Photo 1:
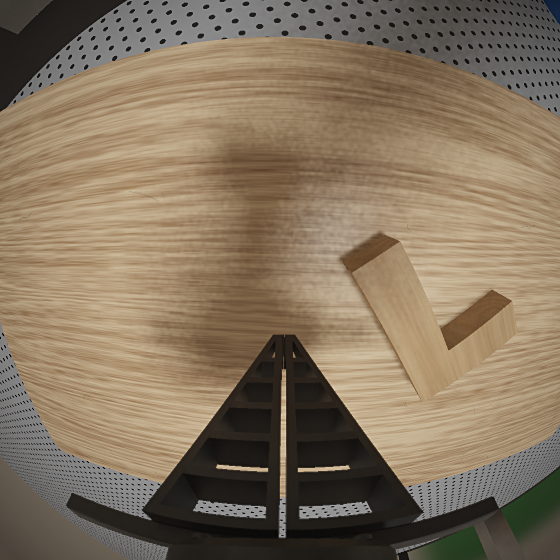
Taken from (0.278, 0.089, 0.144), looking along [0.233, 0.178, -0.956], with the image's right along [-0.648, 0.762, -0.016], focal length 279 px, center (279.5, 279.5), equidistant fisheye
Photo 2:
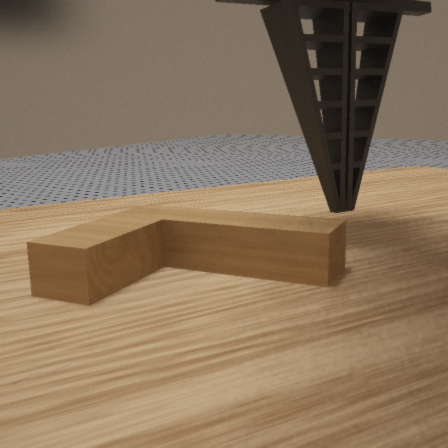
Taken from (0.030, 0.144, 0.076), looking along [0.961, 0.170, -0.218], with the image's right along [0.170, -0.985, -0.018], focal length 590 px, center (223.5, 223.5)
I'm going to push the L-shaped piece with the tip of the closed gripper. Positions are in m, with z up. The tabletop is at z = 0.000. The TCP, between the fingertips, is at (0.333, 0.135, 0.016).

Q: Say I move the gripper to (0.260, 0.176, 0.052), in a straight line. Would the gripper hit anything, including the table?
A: No.
